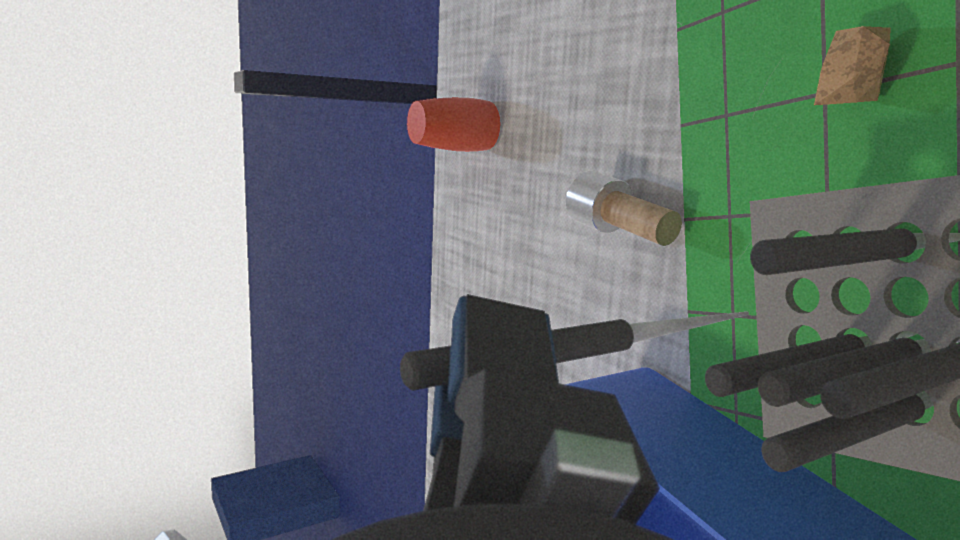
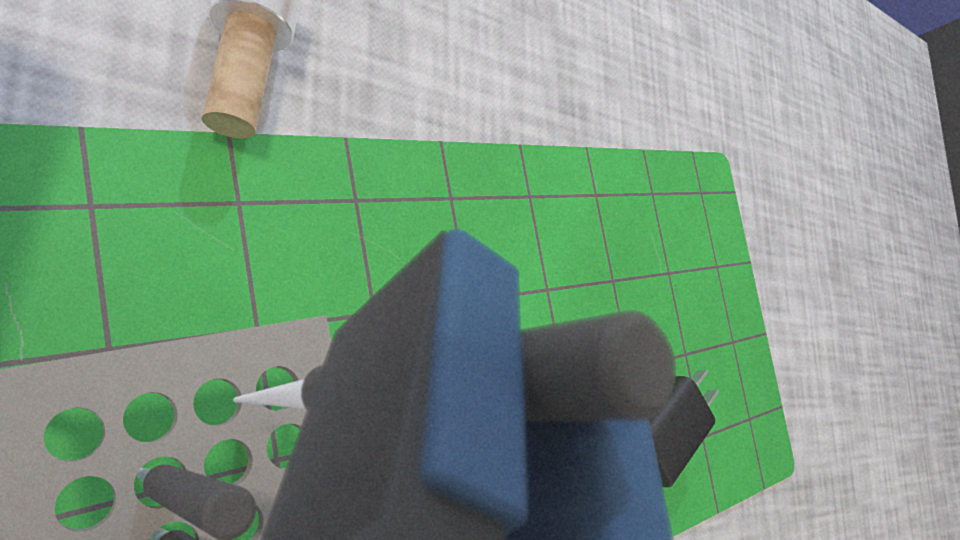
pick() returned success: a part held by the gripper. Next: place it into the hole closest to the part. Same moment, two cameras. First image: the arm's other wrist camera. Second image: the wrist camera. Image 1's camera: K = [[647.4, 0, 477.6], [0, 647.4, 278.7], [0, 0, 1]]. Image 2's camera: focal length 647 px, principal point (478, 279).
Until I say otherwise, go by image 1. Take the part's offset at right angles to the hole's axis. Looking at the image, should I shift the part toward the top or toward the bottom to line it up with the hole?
Shift it toward the top of the image.

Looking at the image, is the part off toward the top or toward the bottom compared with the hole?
It's off toward the bottom of the image.

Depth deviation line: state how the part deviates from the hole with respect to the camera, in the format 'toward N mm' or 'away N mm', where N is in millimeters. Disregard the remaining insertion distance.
away 1.0 mm

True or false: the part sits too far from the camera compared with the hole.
True

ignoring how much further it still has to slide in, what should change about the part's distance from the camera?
make it closer
